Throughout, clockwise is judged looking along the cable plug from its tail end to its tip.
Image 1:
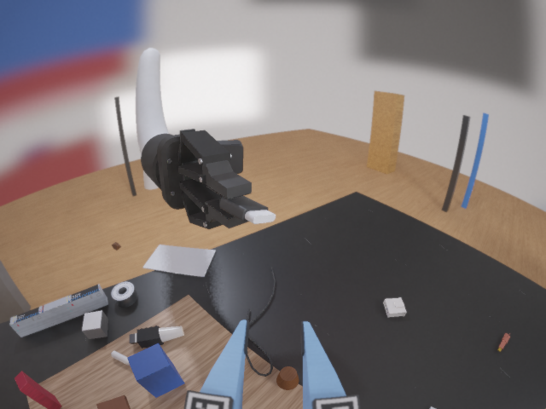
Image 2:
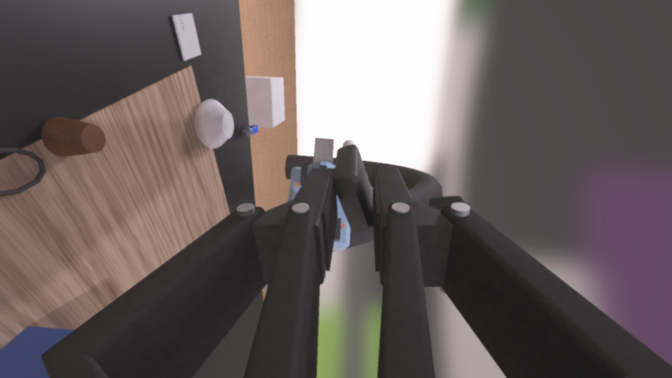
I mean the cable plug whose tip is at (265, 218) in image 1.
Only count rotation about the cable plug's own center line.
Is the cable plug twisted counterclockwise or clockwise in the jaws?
Counterclockwise

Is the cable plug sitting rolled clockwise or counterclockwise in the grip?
Counterclockwise
